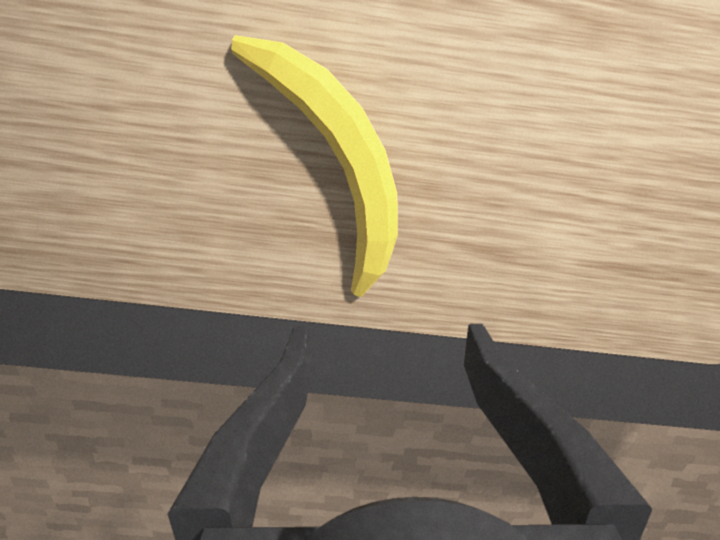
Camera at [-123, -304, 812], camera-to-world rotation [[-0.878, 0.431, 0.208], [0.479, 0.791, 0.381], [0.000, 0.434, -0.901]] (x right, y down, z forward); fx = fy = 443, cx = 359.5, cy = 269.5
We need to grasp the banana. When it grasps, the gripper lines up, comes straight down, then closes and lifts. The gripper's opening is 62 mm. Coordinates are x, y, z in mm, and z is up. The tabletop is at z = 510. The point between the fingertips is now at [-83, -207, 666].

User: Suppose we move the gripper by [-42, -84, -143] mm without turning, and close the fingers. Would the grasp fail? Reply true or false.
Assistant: true
